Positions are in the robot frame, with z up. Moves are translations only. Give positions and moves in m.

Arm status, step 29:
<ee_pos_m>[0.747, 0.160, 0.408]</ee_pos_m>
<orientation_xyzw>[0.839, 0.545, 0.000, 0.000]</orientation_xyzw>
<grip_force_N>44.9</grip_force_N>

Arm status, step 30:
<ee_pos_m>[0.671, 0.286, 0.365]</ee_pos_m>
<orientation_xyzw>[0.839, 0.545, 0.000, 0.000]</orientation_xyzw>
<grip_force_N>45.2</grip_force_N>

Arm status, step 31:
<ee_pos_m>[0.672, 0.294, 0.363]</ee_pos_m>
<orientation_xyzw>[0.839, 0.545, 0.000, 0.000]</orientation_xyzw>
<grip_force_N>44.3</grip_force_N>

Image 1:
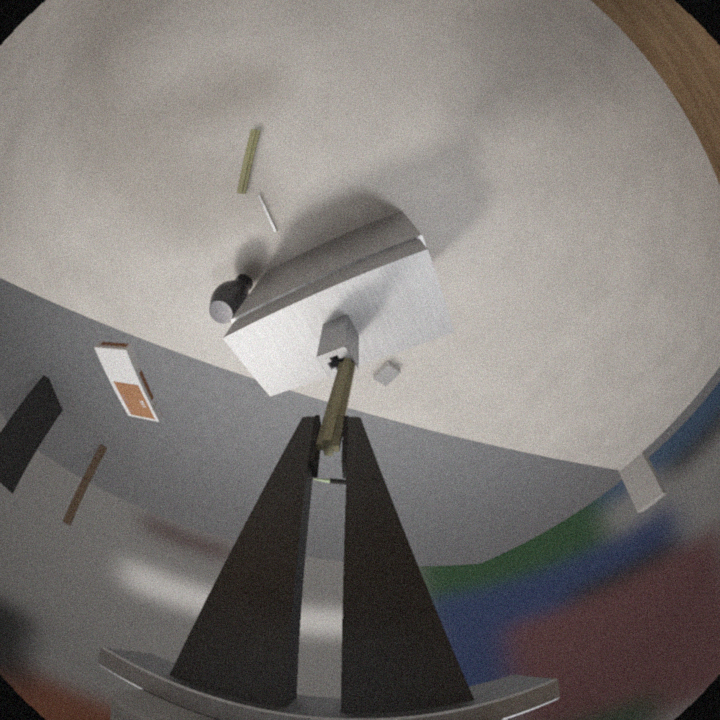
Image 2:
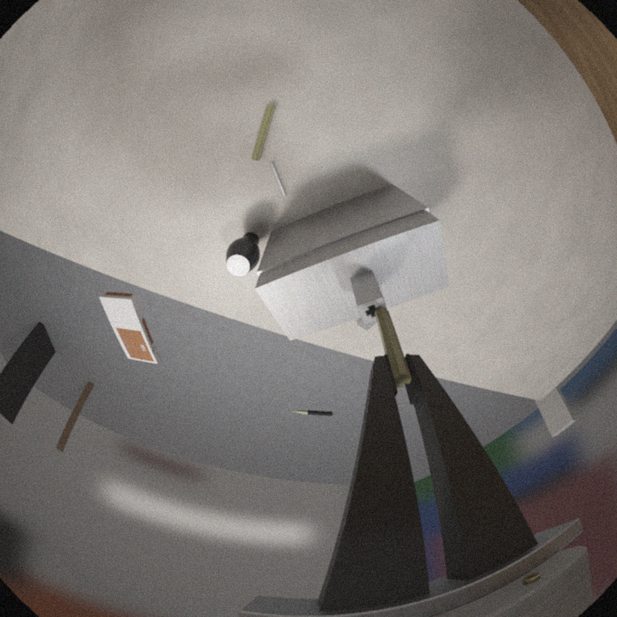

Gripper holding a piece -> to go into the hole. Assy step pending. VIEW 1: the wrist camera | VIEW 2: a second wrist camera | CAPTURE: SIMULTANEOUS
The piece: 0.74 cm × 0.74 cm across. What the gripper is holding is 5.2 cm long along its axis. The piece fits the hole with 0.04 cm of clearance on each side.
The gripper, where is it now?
[0.672, 0.294, 0.363]
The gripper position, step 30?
[0.671, 0.286, 0.365]
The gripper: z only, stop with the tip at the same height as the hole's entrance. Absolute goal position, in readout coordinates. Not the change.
[0.672, 0.294, 0.362]
